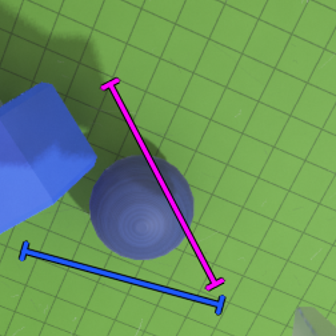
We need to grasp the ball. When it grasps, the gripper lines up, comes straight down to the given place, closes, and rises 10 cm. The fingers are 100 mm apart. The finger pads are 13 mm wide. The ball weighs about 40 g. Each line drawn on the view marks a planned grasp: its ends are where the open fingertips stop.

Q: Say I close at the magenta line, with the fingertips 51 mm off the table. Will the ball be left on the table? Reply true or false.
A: true
